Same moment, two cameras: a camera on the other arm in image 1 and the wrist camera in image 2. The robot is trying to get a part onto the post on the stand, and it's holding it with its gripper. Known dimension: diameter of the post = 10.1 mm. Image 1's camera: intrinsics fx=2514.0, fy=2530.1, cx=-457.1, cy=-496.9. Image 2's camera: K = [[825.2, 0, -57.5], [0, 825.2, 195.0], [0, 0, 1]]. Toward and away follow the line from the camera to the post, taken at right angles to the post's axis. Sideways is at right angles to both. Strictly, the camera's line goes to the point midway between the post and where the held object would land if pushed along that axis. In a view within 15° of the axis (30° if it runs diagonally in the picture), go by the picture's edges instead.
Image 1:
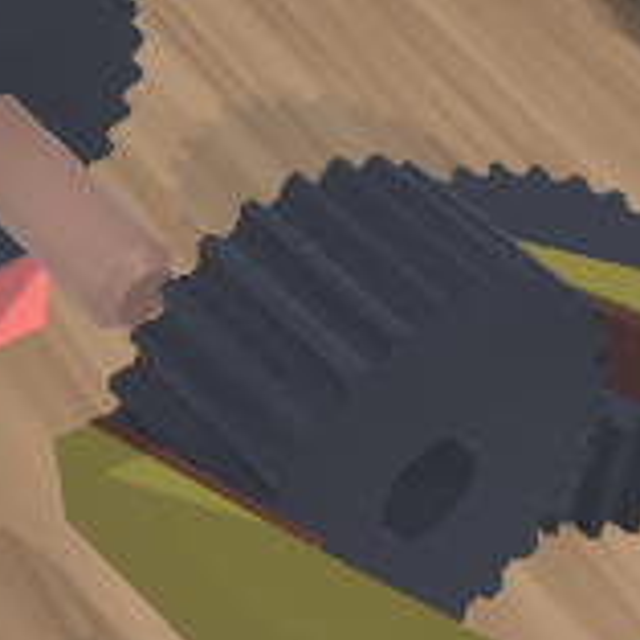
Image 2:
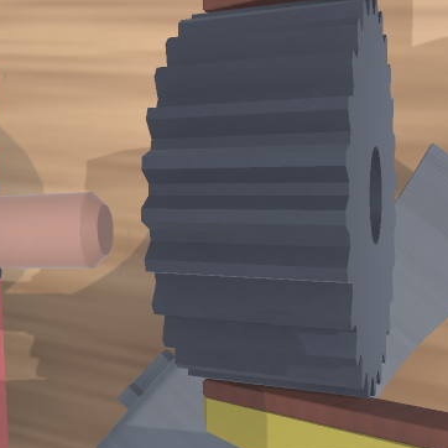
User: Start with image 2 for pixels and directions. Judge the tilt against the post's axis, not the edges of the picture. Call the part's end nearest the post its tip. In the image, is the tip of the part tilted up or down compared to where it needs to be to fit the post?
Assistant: up
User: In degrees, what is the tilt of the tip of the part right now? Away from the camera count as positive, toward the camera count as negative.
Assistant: +5°
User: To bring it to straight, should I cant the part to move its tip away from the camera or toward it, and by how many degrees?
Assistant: Tip toward the camera, 5°
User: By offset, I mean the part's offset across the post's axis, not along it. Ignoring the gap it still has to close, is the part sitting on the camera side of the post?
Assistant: Yes
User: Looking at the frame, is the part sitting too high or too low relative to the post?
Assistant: Too high
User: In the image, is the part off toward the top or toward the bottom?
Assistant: Top
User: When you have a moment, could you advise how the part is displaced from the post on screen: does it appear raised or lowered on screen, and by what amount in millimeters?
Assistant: Raised, 4 mm
